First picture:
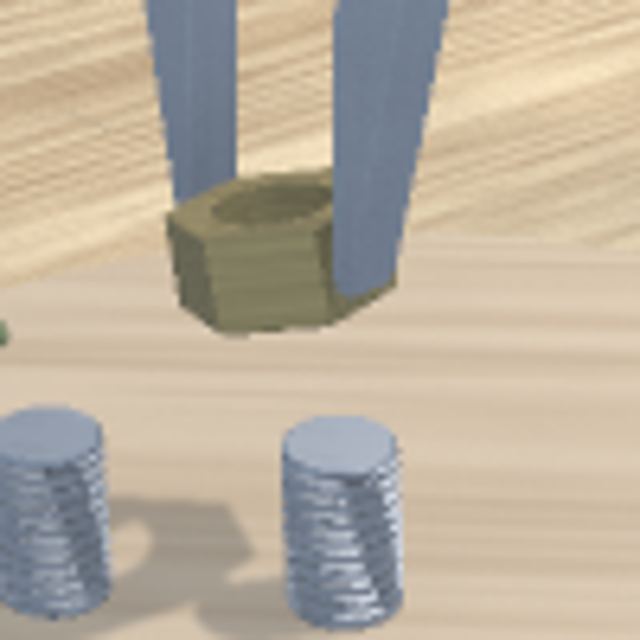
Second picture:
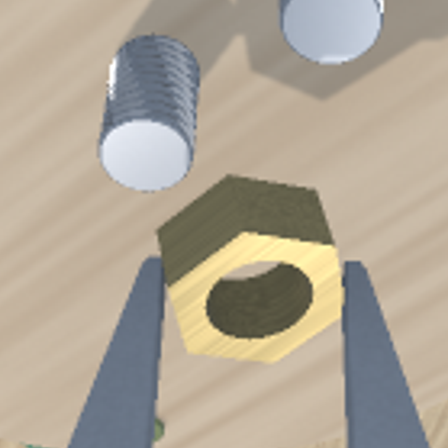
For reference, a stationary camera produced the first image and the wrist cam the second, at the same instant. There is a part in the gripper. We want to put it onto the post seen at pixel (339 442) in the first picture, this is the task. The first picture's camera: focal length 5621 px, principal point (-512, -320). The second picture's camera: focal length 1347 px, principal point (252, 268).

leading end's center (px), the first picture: (288, 299)
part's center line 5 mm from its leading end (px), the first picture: (279, 243)
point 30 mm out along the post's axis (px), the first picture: (327, 117)
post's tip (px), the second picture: (145, 156)
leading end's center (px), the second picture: (243, 241)
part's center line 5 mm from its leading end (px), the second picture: (252, 275)
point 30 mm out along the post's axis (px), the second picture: (118, 375)
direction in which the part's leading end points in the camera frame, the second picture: [-0.18, -0.68, 0.71]
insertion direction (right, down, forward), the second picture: [0.02, -0.68, 0.73]
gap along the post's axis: 7.8 mm
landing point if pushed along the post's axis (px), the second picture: (245, 191)
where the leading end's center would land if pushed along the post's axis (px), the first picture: (292, 380)
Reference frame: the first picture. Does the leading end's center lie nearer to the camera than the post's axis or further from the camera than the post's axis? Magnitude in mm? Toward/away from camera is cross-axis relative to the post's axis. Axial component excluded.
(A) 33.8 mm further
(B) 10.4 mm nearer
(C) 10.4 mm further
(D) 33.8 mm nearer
C
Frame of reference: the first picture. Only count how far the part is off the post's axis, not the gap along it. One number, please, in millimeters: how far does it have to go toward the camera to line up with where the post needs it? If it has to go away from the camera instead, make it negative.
+10.4 mm
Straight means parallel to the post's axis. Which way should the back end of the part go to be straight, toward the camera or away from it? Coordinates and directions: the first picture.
Toward the camera, by 9°.
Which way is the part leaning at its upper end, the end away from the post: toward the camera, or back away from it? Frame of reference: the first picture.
Back away from it
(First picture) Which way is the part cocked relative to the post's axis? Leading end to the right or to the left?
right
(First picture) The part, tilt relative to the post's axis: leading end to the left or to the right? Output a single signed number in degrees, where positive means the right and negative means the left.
7
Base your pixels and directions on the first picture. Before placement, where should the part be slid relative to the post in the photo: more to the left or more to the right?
It should be slid more to the right.
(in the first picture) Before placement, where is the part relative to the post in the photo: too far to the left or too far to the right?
It's too far to the left.
